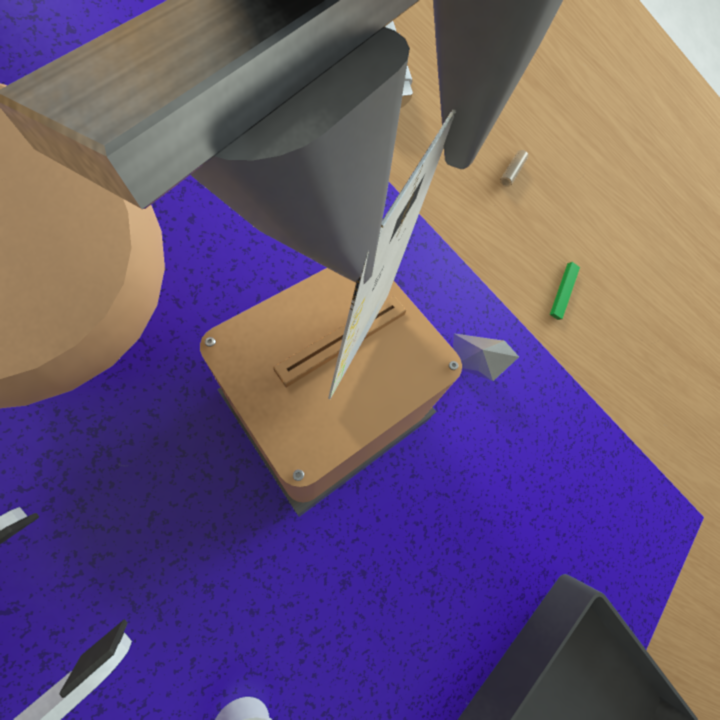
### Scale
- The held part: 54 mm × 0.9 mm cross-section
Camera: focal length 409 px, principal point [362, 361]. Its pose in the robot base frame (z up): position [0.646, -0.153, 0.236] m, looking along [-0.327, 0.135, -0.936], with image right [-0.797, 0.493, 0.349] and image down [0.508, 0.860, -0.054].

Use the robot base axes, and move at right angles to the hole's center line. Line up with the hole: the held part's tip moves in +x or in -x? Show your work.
Move right ≈ -7.2 mm, along [-0.70, 0.65, 0.30]
Move away from the camera ≈ 3.7 mm, along [-0.72, -0.63, -0.29]
x: -7.2 × -0.7 + 3.7 × -0.72 = 2.4 mm
=> +x
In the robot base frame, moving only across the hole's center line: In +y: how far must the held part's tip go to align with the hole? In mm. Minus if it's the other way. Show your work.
Move right ≈ -7.2 mm, along [-0.70, 0.65, 0.30]
Move away from the camera ≈ 3.7 mm, along [-0.72, -0.63, -0.29]
y: -7.2 × 0.65 + 3.7 × -0.63 = -7.0 mm
=> -7.0
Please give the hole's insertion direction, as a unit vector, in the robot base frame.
[0.00, 0.42, -0.91]
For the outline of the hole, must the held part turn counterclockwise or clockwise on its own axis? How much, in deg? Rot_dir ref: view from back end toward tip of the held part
clockwise, 28 deg
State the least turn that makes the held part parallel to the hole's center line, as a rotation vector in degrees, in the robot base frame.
[1, 2, 1]
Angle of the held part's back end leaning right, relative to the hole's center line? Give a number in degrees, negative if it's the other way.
+2
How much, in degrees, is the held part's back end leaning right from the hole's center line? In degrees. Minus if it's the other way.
+2
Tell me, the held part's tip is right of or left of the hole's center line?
right
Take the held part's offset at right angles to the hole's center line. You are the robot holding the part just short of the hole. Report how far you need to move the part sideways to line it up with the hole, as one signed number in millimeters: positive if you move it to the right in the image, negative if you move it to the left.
-7.2 mm
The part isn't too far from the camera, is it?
No, it isn't.
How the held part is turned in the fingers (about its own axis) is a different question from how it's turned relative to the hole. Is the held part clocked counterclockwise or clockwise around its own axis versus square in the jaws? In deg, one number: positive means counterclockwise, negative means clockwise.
+10
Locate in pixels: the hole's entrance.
[343, 336]
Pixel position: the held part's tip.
[359, 343]
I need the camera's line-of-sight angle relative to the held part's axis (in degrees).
28 deg
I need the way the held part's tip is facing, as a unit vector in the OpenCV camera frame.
[-0.16, 0.41, 0.90]
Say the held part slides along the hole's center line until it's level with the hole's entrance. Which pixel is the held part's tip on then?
[358, 347]
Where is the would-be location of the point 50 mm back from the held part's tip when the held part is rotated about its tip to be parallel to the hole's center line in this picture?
[377, 268]
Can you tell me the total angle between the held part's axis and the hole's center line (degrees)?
3 deg
